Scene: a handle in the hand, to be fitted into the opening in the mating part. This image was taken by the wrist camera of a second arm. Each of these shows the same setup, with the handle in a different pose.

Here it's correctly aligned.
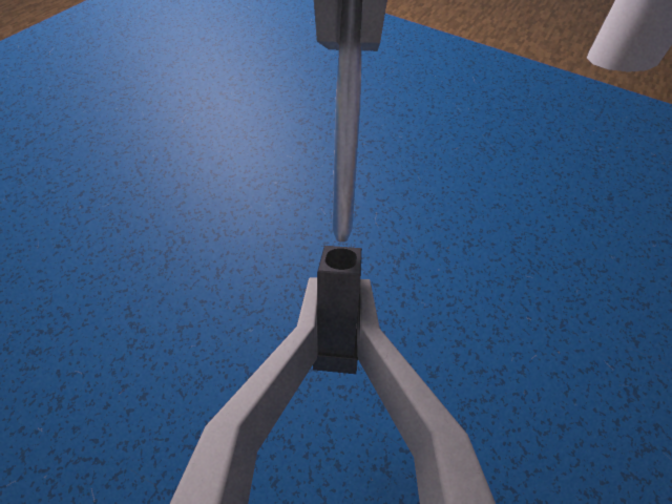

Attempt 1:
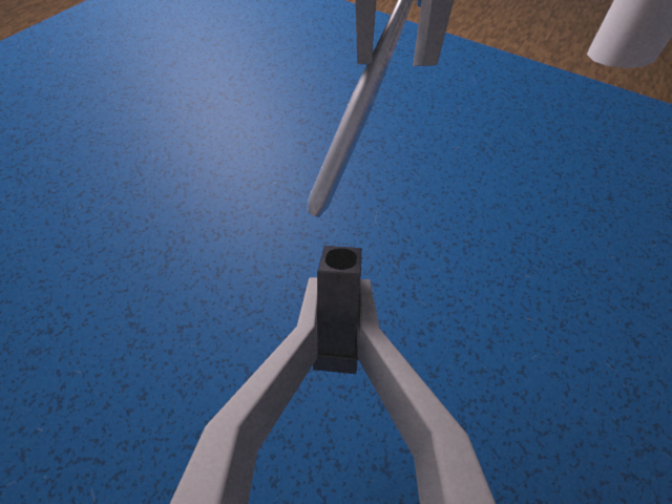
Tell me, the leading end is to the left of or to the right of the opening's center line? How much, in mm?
left, 9.3 mm

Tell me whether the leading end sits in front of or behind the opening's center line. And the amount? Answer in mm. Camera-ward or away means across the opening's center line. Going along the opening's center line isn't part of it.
behind, 7.8 mm

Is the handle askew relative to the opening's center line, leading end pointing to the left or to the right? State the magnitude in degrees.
left, 23°

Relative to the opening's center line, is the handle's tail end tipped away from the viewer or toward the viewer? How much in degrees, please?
away, 19°

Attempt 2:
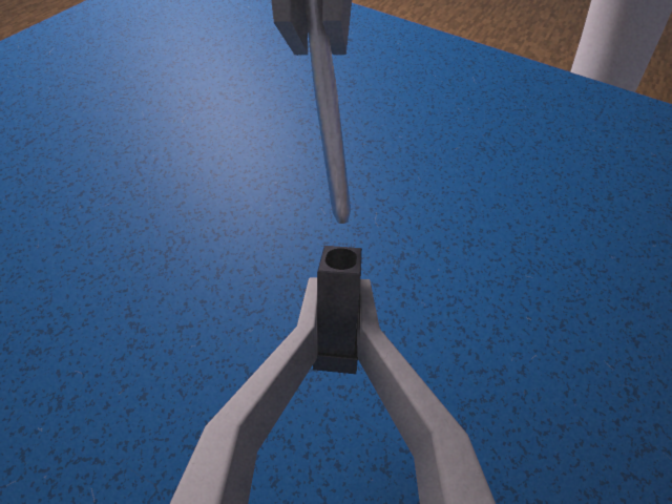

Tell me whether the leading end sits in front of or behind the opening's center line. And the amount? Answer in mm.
behind, 8.1 mm

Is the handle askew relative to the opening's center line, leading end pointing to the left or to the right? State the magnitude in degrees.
right, 9°

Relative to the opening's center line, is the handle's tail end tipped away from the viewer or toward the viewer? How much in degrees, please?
0°

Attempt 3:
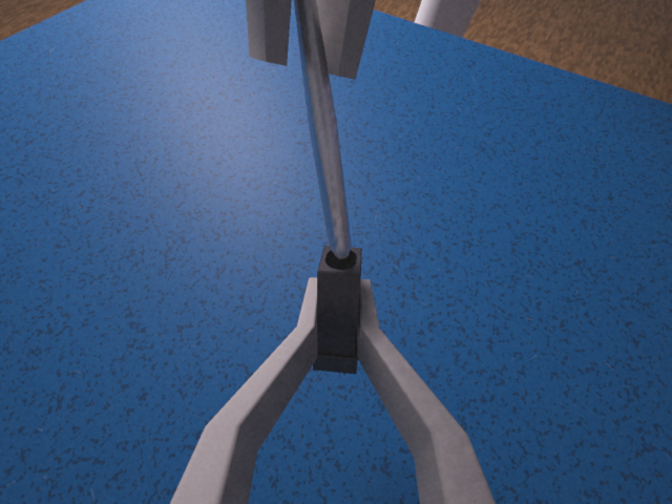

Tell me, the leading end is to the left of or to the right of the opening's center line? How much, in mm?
left, 0.1 mm

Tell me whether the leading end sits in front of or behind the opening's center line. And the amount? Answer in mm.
in front, 2.9 mm

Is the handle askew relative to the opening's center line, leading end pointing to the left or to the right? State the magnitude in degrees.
right, 9°

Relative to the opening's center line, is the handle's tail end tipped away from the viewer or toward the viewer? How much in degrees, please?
0°

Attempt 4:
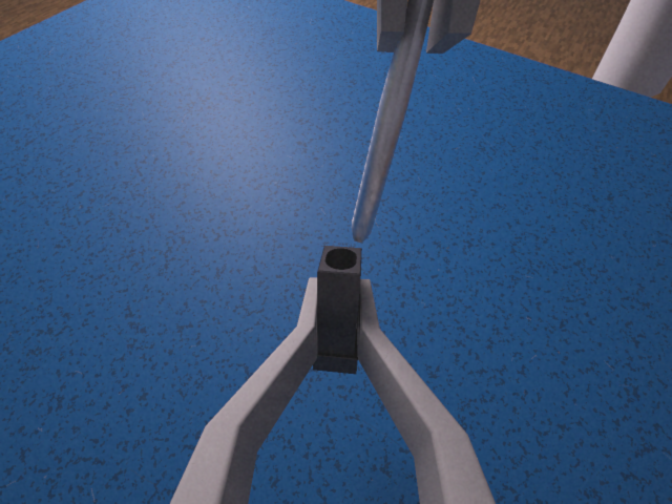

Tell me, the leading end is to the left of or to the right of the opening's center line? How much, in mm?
right, 5.2 mm

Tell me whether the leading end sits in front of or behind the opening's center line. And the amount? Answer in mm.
in front, 0.8 mm

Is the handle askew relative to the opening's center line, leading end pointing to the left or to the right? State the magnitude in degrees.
left, 8°

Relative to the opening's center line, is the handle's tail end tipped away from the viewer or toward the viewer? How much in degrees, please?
toward, 9°

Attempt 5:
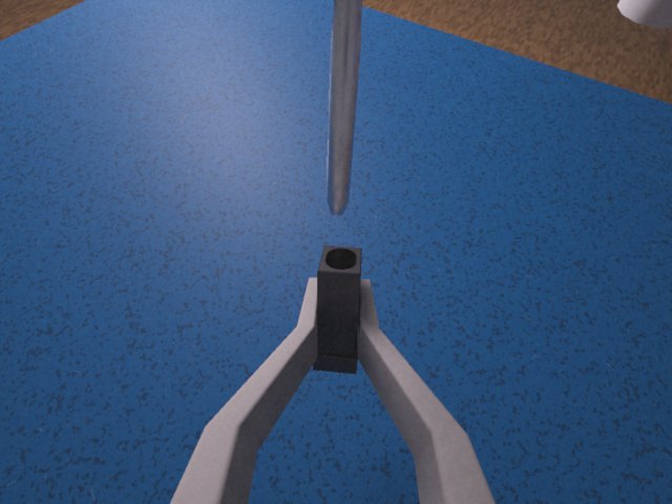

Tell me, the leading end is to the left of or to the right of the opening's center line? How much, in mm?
left, 1.9 mm

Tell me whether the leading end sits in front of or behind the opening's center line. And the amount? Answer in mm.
in front, 3.9 mm

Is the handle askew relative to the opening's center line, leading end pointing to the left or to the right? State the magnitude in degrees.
left, 1°

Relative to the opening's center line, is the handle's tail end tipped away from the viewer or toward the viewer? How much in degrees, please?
toward, 2°

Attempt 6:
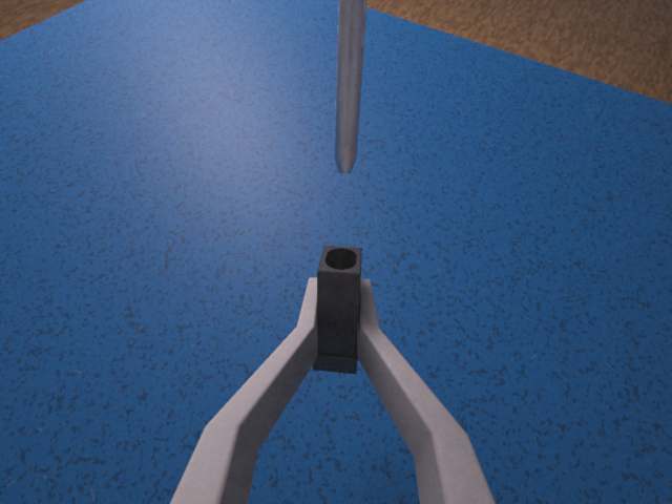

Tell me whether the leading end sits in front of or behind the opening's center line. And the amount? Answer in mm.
behind, 1.9 mm

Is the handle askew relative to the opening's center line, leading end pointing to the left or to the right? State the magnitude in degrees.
0°

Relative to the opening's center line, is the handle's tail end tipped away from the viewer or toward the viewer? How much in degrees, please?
0°
